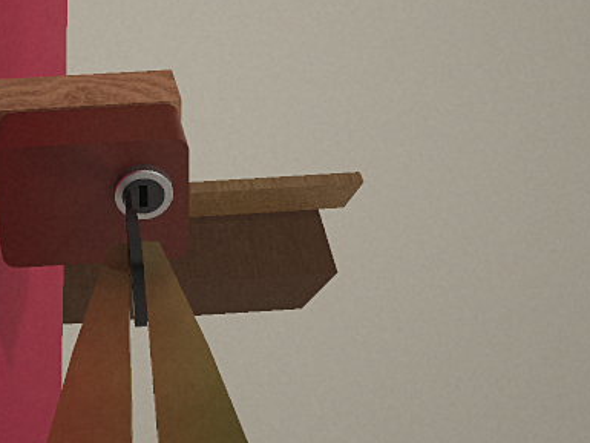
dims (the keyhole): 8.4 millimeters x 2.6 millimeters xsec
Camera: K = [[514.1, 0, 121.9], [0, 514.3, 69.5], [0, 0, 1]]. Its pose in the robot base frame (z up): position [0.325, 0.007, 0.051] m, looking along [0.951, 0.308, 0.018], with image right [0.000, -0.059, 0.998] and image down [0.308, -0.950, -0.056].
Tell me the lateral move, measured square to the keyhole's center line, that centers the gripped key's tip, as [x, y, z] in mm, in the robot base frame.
[1.0, -1.1, 5.1]
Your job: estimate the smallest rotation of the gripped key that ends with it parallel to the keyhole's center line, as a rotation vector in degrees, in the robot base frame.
[1, -1, 4]
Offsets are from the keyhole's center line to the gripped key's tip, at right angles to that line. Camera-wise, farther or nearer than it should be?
Nearer
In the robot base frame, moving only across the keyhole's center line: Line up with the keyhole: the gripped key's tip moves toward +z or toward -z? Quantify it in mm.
+z, 5.1 mm
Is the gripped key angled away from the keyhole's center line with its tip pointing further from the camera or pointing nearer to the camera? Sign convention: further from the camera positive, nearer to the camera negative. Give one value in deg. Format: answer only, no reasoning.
+4
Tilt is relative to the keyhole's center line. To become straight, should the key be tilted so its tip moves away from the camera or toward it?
It should be tilted so its tip moves toward the camera.
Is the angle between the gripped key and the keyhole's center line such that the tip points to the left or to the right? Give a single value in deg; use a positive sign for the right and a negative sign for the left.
-1
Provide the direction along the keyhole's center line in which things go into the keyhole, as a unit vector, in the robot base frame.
[0.75, 0.66, 0.00]
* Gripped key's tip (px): x=127, y=196
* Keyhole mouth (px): x=143, y=196
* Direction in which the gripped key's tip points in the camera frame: [-0.06, -0.32, 0.95]
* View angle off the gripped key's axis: 33°
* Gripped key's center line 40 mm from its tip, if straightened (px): x=135, y=298
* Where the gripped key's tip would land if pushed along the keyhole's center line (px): x=127, y=193
